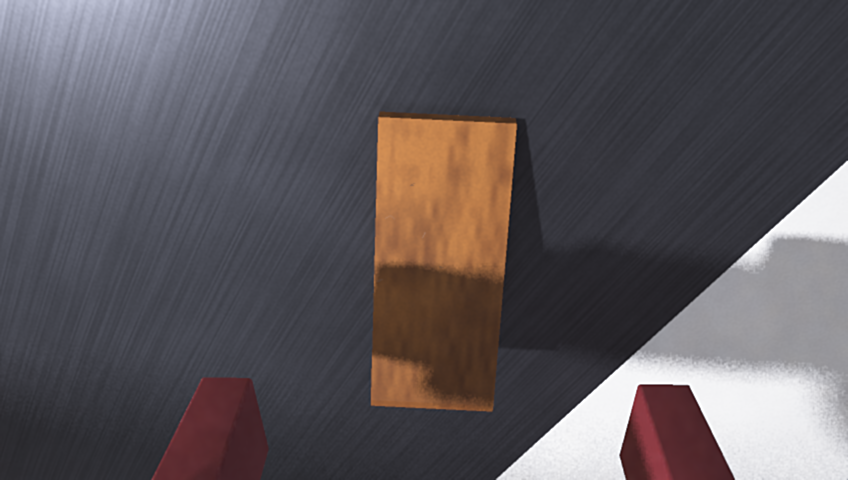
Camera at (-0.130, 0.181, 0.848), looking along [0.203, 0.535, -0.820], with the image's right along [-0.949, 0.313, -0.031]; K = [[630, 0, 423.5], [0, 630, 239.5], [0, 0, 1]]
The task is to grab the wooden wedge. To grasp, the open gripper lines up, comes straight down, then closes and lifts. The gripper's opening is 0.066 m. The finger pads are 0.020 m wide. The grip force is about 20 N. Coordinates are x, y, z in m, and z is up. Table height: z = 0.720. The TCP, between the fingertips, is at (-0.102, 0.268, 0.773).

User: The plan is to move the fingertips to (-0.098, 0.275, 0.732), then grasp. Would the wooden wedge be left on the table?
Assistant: No
